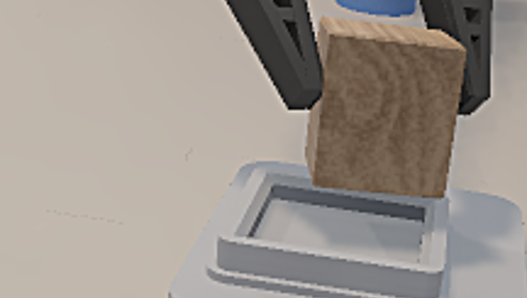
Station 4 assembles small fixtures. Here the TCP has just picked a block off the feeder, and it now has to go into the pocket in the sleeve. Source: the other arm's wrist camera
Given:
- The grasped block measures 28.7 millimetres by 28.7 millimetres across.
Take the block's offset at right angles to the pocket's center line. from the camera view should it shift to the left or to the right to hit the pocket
to the left
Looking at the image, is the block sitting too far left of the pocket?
No
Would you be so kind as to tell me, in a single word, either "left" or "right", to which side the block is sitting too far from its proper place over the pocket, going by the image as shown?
right
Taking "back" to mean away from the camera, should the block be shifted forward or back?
forward
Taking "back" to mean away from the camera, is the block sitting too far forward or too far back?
too far back
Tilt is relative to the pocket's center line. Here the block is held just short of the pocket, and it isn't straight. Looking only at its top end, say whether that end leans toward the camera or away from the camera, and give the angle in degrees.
Away from the camera, 6.6°
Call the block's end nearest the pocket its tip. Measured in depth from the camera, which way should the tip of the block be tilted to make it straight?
Away from the camera
